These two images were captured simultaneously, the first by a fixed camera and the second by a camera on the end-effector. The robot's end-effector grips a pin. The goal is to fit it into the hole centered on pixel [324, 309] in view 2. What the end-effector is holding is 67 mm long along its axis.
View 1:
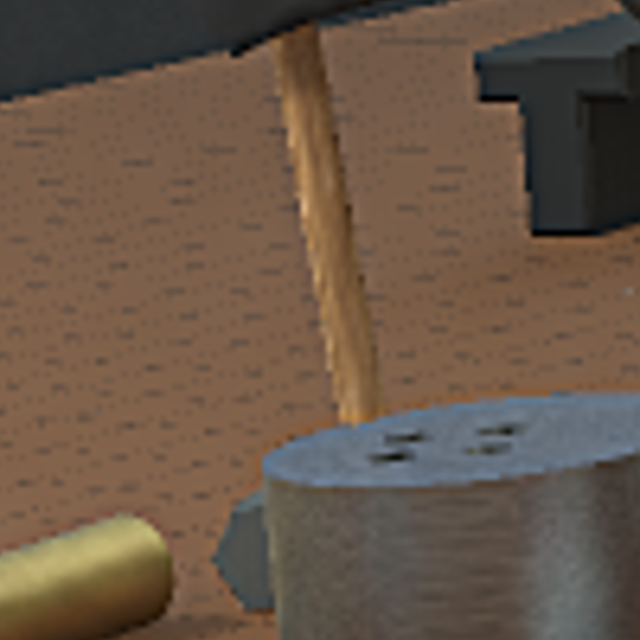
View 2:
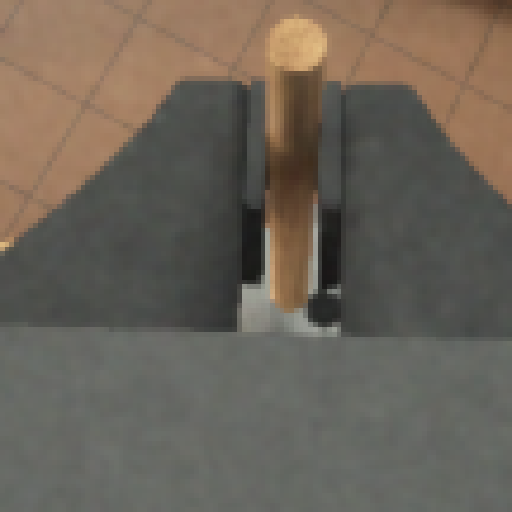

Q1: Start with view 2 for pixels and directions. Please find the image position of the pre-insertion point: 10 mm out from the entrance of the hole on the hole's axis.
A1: (343, 286)

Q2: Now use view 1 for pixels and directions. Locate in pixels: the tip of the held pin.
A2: (363, 414)

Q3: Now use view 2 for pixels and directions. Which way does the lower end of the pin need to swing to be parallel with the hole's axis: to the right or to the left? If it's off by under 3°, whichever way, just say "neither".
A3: left

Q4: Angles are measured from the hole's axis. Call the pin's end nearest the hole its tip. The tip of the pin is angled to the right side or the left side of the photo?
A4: It is angled to the right side.

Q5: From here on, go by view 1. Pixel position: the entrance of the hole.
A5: (391, 457)

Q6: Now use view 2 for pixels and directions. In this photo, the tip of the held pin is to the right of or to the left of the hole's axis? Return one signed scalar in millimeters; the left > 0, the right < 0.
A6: 5.2

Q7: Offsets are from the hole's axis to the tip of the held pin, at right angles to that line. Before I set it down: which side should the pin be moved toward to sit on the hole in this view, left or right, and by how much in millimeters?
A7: Right, 5.2 millimeters

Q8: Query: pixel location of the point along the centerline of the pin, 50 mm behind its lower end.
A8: (294, 131)

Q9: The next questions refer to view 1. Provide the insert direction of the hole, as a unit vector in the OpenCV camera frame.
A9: [0.14, 0.93, 0.33]

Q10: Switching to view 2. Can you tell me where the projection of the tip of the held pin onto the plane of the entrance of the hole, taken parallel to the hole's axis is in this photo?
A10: (281, 304)

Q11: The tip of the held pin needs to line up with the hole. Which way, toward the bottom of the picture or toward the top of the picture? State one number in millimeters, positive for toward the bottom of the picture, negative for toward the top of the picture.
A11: 0.3

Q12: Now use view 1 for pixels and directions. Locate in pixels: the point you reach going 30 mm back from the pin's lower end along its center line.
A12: (307, 108)

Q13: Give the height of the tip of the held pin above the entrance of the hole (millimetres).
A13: 5.1 mm

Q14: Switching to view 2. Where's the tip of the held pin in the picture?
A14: (289, 293)

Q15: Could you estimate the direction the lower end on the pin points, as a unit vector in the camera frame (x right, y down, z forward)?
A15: [-0.01, 0.43, 0.90]

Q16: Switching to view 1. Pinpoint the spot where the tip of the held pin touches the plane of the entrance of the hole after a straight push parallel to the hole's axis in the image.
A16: (369, 469)

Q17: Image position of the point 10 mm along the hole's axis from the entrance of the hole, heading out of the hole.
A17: (381, 352)

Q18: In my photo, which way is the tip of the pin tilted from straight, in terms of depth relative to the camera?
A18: Away from the camera
